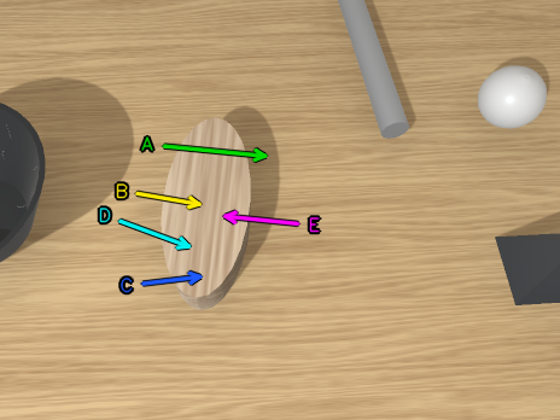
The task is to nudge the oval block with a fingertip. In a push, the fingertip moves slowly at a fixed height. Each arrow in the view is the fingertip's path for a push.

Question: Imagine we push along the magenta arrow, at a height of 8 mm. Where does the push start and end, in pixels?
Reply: From [297, 223] to [225, 216]

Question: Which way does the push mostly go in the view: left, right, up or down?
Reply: left

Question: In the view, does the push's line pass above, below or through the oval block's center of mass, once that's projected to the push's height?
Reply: Through it

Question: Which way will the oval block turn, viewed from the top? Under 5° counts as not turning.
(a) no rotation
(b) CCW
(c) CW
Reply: a
